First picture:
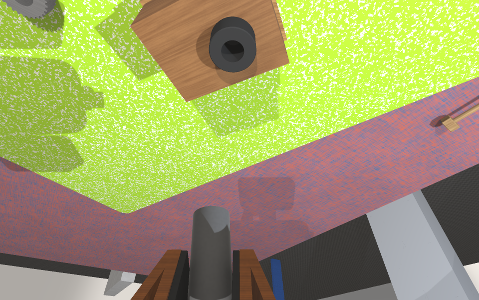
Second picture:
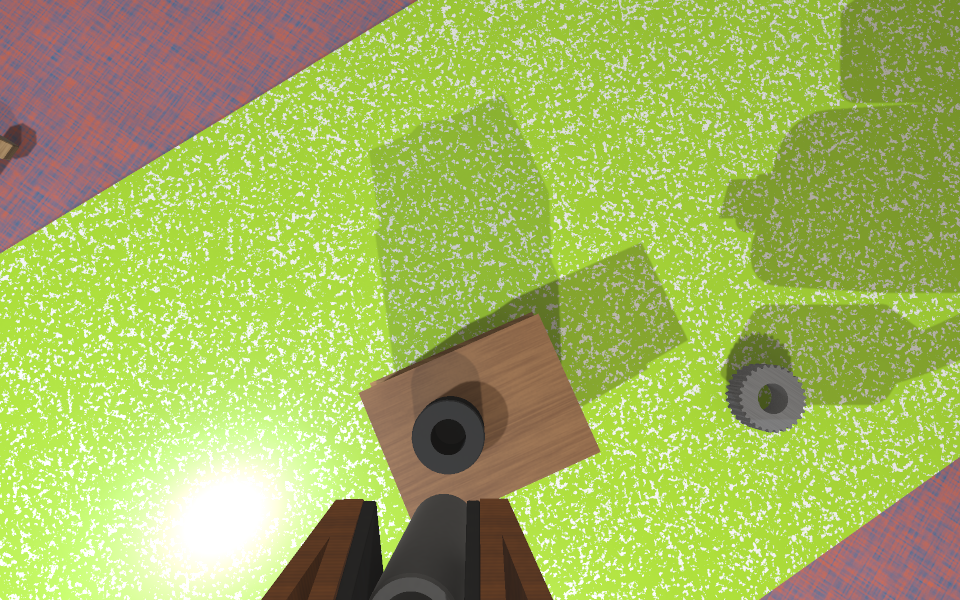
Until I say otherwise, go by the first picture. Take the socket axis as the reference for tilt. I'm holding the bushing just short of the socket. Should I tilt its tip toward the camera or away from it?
Toward the camera.

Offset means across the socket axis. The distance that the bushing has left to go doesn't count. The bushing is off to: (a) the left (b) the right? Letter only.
a

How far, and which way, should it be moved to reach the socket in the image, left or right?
4 mm right

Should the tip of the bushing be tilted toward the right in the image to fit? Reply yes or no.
yes

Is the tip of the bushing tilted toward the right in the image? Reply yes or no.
no

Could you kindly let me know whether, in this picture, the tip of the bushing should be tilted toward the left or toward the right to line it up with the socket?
The tip should be tilted toward the right.

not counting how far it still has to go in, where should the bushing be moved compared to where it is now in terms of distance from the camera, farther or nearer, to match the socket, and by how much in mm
nearer, 2 mm

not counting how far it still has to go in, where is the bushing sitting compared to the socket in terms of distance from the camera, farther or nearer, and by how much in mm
farther, 2 mm

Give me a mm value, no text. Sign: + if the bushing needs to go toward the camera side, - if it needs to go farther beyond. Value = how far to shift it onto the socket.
2
